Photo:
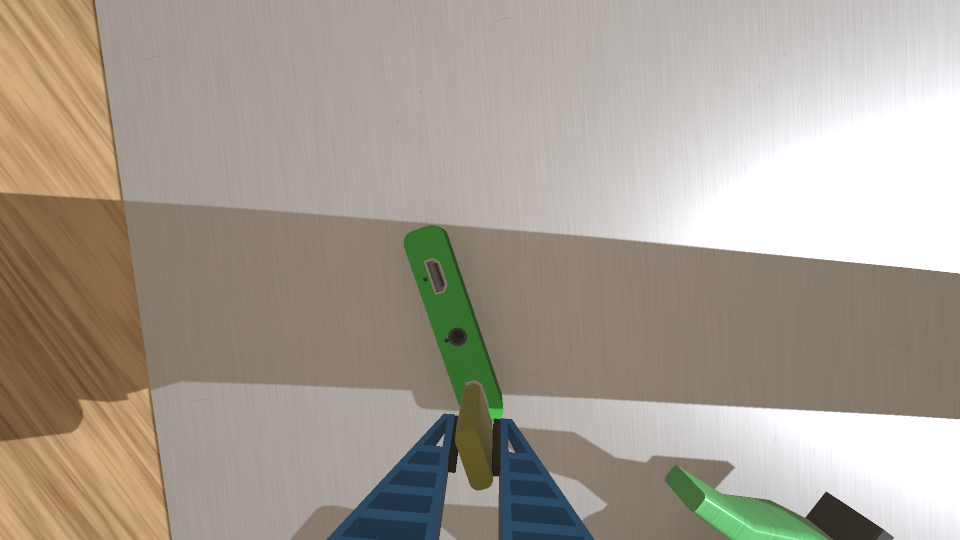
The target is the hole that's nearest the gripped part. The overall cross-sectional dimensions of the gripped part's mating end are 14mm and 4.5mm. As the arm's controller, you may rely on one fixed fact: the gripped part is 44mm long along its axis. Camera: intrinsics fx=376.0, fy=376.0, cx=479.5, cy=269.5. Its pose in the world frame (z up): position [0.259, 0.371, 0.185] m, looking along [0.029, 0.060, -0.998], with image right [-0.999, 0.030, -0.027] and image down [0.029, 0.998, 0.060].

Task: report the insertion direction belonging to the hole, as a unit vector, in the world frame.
[0.00, 0.00, -1.00]
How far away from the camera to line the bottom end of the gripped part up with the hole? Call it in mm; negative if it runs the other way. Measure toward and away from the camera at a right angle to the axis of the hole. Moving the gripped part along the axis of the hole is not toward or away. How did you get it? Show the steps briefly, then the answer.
Tip at (478, 397), hole at (478, 397)
Gap along the axis ≈ 22.7 mm
Pushed straight in, it lands at (479, 378)
Its miss has a component of 19.0 px closer to the camera
Scale that way ≈ 2.12 px/mm
Offset = 19.0 / 2.12 = 9.0 mm
Answer: 9.0
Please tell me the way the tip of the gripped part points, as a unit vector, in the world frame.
[0.00, 0.00, -1.00]
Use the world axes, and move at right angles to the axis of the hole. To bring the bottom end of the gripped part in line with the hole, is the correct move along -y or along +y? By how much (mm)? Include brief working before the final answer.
Move right ≈ -0.1 mm, along [-0.99, 0.11, 0.00]
Move farther from the camera ≈ 8.9 mm, along [0.11, 0.99, 0.00]
y: -0.1 × 0.11 + 8.9 × 0.99 = 8.8 mm
Answer: +y, 8.8 mm
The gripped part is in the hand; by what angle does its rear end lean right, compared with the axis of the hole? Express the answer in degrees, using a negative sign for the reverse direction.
0
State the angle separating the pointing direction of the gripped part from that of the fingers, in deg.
19°
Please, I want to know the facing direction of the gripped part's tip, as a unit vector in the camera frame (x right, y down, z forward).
[0.02, -0.06, 1.00]
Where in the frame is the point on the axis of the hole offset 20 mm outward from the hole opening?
(476, 416)
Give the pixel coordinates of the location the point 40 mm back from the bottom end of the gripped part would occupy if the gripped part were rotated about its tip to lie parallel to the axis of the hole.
(474, 452)
